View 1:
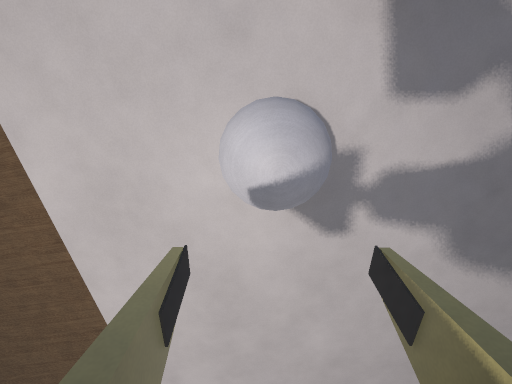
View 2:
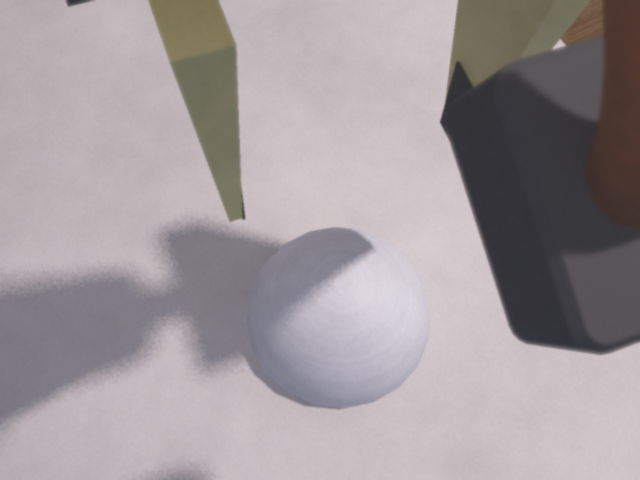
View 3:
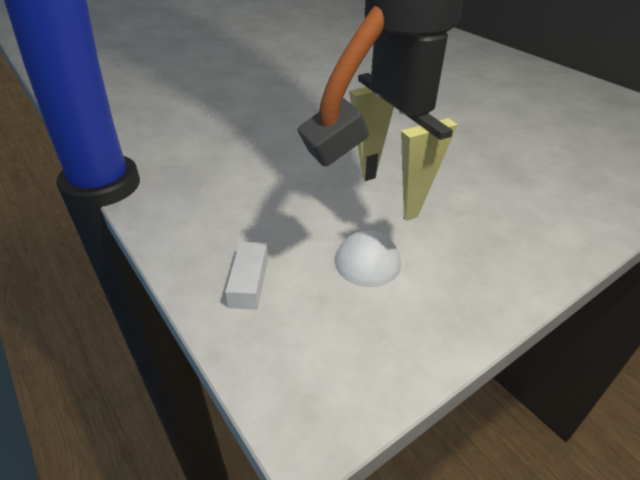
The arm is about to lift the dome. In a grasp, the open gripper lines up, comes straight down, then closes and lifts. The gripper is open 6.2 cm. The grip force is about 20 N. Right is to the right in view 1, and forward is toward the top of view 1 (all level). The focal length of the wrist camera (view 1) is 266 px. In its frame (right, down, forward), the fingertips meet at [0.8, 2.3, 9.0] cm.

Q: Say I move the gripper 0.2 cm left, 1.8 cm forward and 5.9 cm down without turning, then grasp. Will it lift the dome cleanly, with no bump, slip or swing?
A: No.

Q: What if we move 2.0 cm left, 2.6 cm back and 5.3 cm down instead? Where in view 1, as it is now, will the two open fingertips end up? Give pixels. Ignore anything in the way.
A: [177, 235] and [288, 236]

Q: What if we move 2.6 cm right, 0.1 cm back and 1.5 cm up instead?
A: [269, 295] and [480, 295]

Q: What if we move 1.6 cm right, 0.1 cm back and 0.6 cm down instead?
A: [237, 250] and [407, 250]

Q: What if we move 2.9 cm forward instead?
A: [178, 181] and [388, 182]
